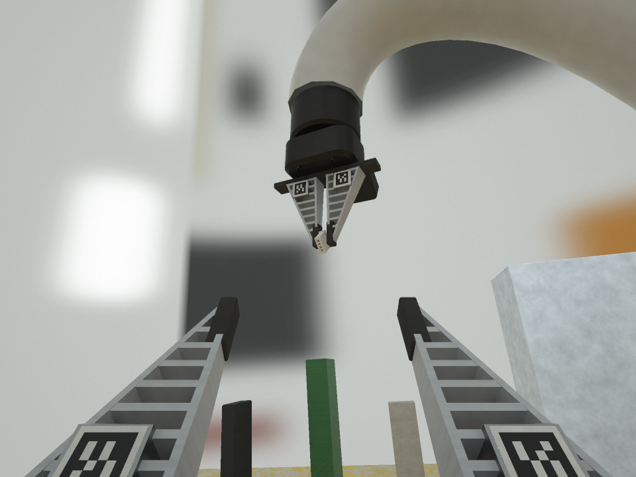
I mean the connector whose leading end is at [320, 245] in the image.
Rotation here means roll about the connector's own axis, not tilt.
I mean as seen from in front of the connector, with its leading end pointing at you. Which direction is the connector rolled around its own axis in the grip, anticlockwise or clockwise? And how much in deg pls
6° anticlockwise
